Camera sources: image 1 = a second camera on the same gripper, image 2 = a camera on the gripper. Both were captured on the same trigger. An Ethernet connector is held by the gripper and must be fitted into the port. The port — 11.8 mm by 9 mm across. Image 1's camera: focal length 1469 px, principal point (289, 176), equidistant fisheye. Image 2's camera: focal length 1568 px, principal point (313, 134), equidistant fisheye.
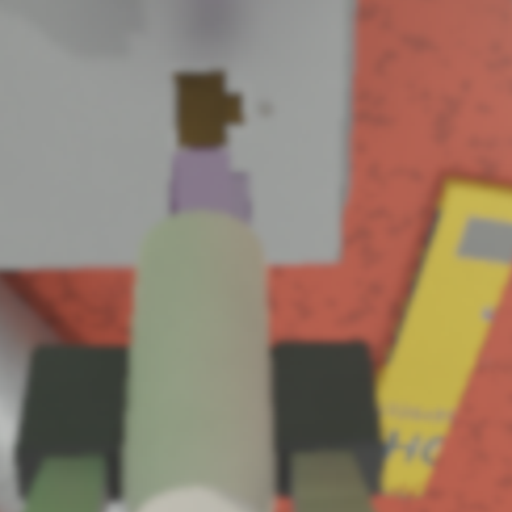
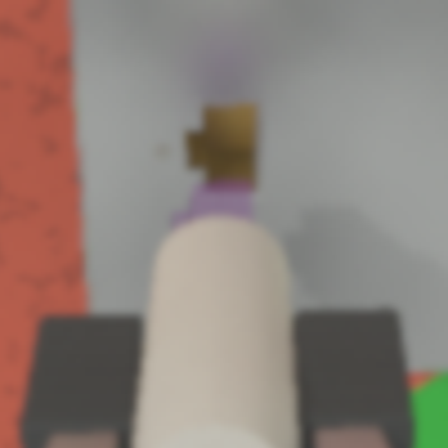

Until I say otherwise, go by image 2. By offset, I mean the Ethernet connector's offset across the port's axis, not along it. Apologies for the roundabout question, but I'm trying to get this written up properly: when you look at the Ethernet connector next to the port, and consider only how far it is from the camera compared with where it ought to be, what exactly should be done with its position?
Move it closer to the camera
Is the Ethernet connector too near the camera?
No
